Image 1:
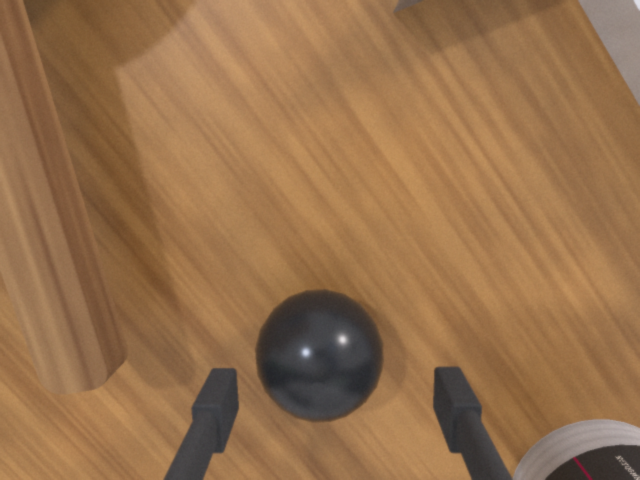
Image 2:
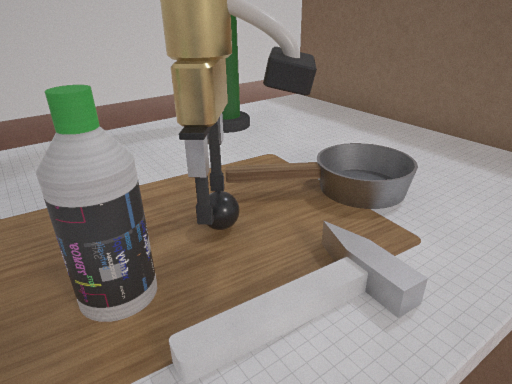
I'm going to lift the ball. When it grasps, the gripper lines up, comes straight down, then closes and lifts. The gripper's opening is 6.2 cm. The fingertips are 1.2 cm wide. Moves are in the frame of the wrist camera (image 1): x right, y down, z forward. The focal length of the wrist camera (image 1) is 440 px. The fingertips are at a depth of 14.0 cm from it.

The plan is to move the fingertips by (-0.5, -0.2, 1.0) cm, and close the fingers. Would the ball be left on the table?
No.
